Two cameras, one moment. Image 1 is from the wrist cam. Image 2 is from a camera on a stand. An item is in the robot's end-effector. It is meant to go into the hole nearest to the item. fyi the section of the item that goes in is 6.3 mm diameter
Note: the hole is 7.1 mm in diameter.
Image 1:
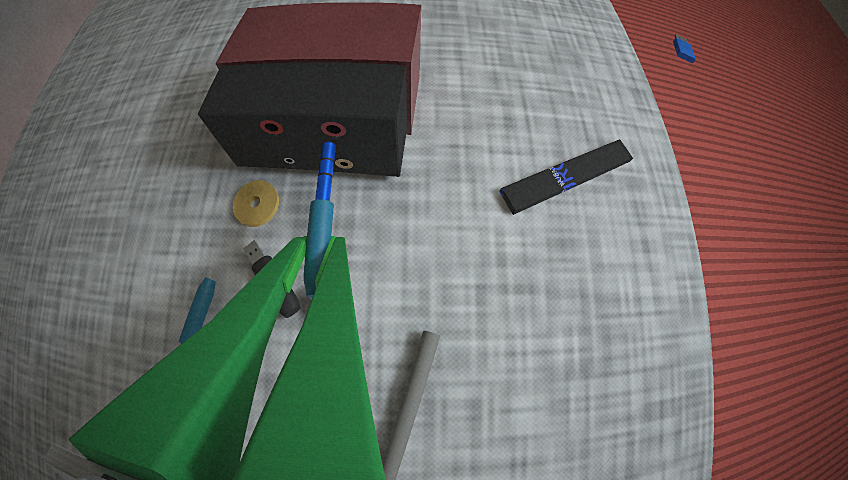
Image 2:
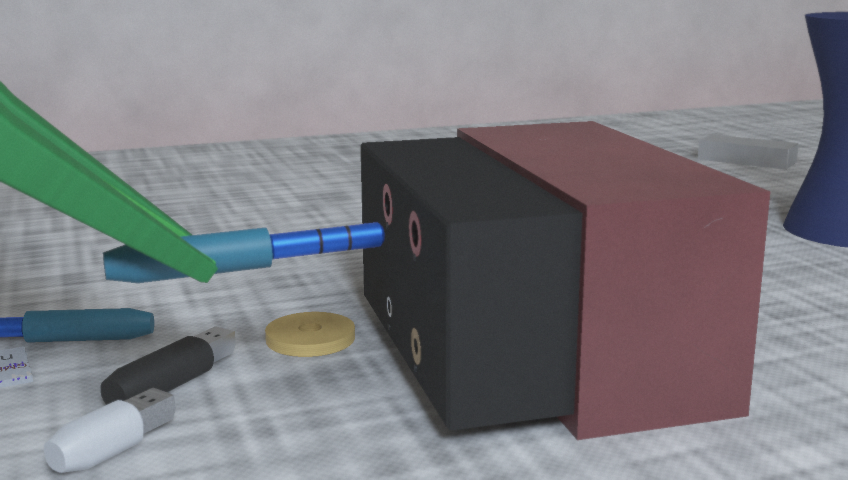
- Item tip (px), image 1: [329, 144]
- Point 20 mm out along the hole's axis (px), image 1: [324, 166]
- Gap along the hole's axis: 9 mm
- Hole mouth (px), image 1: [333, 129]
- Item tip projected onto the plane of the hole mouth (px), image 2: [415, 231]
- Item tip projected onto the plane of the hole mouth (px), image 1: [333, 128]
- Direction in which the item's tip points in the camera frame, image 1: [0.00, -0.95, 0.32]
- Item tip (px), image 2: [381, 234]
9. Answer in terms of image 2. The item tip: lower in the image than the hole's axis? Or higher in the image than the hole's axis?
Higher
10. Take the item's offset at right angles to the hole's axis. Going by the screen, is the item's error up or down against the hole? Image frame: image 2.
The error is up on the screen.
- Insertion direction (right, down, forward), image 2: [0.97, -0.08, 0.25]
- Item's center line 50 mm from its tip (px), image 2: [186, 256]
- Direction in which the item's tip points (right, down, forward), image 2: [0.93, -0.11, 0.34]
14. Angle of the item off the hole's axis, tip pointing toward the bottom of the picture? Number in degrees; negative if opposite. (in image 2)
-2
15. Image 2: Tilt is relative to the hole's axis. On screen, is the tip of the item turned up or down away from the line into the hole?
up
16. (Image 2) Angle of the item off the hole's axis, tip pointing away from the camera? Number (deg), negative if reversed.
6
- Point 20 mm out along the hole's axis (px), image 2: [339, 239]
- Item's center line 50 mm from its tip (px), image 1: [318, 250]
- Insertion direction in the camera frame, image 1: [0.10, -0.94, 0.32]
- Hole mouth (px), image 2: [415, 233]
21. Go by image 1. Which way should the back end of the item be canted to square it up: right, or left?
It should be canted left.
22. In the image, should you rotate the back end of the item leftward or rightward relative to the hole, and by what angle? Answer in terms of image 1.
Leftward, 6°
